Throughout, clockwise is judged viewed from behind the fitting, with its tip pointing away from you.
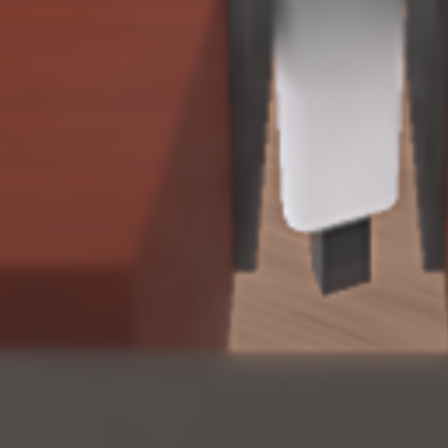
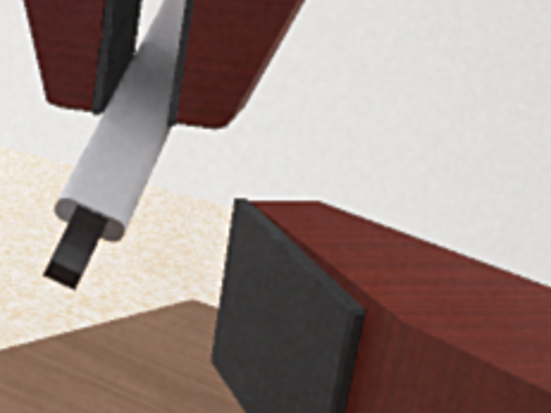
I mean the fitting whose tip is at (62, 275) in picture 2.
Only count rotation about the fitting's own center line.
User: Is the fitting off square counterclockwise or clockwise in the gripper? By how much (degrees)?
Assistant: Counterclockwise, 19°
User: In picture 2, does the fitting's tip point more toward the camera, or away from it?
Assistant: Toward
